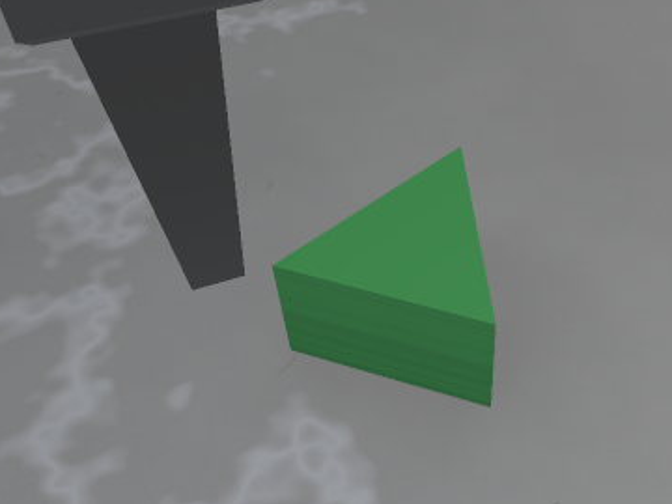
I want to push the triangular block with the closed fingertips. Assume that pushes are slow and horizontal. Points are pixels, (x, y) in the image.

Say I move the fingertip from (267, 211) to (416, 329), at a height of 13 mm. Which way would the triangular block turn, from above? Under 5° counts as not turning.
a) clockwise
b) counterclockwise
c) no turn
b
